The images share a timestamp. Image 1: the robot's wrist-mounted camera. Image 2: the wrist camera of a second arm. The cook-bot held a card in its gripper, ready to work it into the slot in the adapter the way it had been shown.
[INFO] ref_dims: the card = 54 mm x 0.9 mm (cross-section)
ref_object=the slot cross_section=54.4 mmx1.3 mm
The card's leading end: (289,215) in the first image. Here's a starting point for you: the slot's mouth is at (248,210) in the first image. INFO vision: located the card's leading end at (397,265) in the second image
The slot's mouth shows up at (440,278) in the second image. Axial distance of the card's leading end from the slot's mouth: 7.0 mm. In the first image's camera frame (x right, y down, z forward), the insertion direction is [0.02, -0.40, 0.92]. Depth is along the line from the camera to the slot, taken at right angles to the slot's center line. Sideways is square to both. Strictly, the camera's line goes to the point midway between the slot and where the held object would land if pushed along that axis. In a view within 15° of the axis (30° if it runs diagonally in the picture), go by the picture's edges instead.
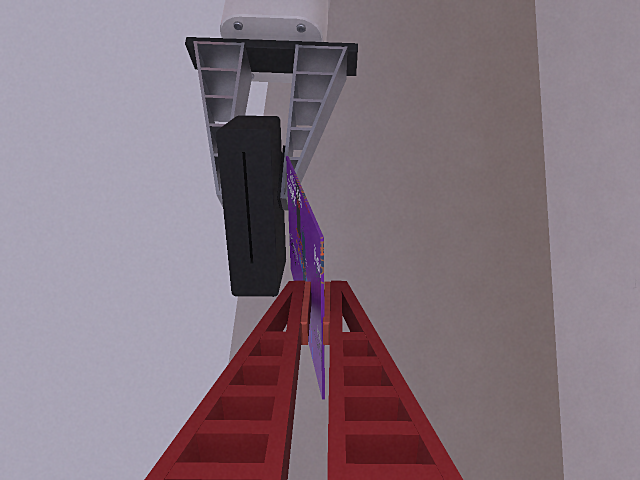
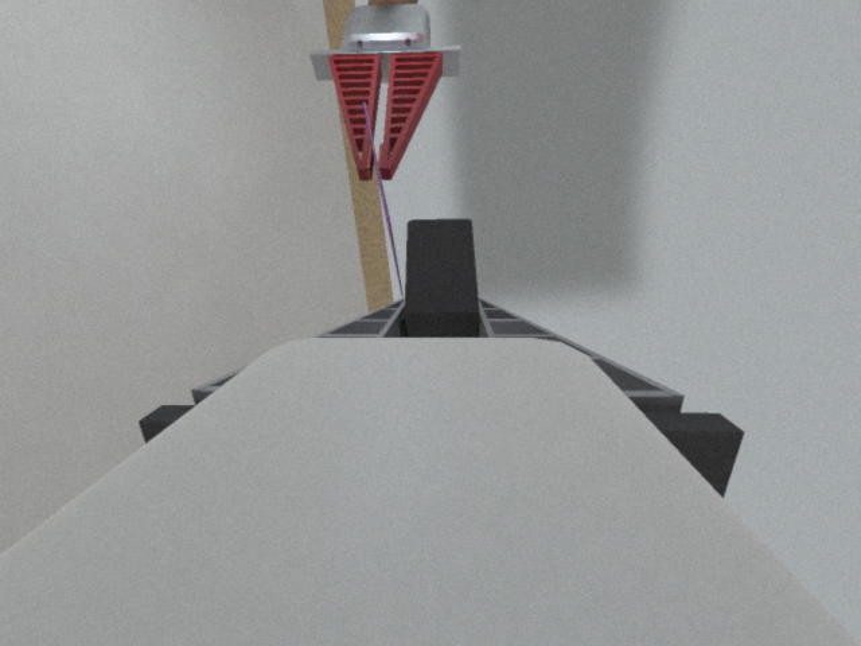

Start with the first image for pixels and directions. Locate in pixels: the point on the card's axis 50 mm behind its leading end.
(305,266)
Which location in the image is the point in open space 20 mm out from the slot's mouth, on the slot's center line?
(239,226)
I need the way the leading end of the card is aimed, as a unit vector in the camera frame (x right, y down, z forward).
[-0.19, -0.41, 0.89]
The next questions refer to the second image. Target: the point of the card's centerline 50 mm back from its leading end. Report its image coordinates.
(382,192)
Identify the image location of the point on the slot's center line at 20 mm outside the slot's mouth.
(439,243)
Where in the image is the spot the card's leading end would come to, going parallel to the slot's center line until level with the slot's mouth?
(396,278)
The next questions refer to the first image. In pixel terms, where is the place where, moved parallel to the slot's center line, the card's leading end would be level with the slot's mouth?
(290,210)
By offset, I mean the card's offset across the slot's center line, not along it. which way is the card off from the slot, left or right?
right
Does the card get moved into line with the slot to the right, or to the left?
left
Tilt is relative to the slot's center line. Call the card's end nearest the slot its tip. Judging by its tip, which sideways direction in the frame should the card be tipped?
Right
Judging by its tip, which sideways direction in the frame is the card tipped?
Left
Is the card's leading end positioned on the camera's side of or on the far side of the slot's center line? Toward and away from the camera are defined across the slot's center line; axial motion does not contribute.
Camera's side
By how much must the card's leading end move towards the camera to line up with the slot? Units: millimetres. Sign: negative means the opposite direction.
-8
